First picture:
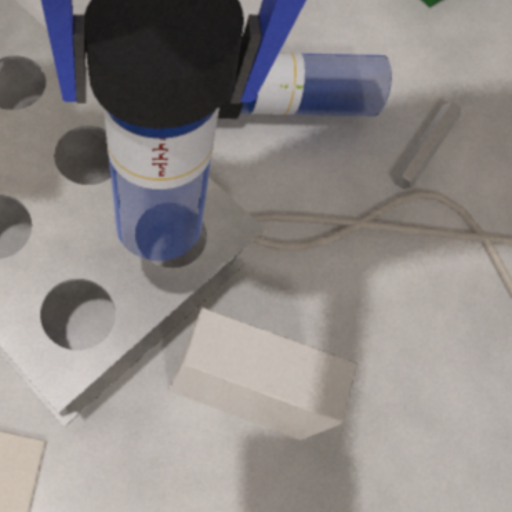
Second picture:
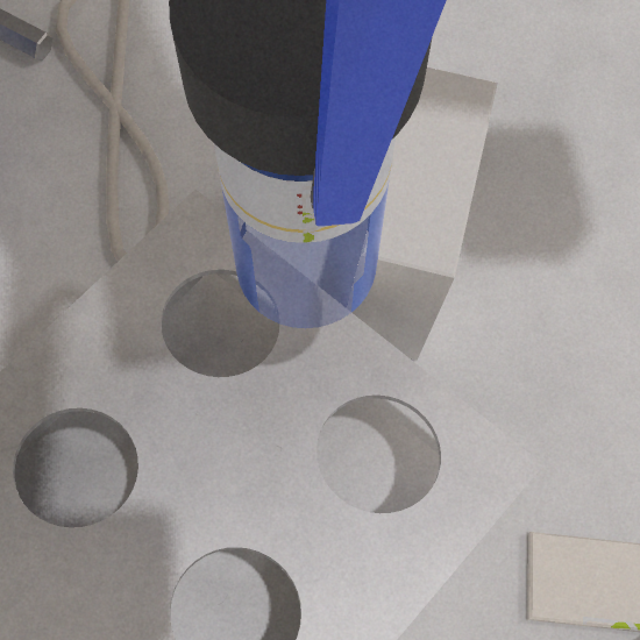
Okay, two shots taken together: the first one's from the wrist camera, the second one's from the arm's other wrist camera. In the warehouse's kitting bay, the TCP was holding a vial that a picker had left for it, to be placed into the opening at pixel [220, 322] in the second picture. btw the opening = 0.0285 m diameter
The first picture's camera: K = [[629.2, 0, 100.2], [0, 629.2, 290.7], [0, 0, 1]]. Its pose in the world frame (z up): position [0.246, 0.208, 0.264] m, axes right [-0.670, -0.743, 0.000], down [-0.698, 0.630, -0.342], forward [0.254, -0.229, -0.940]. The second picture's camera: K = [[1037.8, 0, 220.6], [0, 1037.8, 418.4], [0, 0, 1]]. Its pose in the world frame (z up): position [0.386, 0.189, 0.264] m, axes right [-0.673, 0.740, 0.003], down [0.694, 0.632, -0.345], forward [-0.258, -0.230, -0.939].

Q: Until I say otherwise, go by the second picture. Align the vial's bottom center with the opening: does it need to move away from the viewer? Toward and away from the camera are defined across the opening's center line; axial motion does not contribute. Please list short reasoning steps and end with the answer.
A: The second picture: bottom at (306, 264), opening at (220, 322)
The first picture: bottom at (158, 224), opening at (170, 234)
Let g be the gap along the axis, d the offset away from the second picture's camera, and s the offset to the right in the second picture
s ≈ 17.5 mm
In the second picture it looks 11.6 mm out along the axis: 0.43 g + 0.9 d - 0.07 s = 11.6
In the first picture it looks -4.6 mm across the axis (right is positive): 1.0 d + 0.07 s = -4.6
Solving: g = 42.0 mm, d = -5.8 mm
Answer: Yes
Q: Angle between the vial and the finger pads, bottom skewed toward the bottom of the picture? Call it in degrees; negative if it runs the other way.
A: -4
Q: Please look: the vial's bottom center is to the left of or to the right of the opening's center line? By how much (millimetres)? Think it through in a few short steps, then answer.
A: Bottom at (306, 264), opening at (220, 322)
Gap along the axis ≈ 42.1 mm
Pushed straight in, it lands at (291, 350)
Its miss has a component of 73.5 px to the right
Scale that way ≈ 4.19 px/mm
Offset = 73.5 / 4.19 = 17.5 mm
Answer: 17.5 mm right
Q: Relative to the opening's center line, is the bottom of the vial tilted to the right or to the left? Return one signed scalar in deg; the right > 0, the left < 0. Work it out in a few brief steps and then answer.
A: Bottom at (306, 264)
50 mm back along its center line: (303, 130)
If it were straight, that would be at (332, 107)
The difference has a component of 26.5 px to the left
At about 6.53 px/mm, that's 26.5 / 6.53 = 4.1 mm
Its back end leans asin(4.1 / 50) = 5° that way, so its bottom points to the right
Answer: 5
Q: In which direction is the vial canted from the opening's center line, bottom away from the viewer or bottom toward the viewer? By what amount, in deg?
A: 5° away
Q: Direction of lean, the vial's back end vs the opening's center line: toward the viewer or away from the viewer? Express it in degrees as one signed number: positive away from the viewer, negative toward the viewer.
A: -5
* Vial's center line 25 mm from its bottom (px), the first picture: (159, 178)
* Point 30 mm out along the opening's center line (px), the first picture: (179, 198)
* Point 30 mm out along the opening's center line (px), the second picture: (220, 261)
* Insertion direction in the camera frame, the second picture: [0.00, 0.35, 0.94]
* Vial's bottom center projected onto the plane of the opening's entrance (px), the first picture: (149, 272)
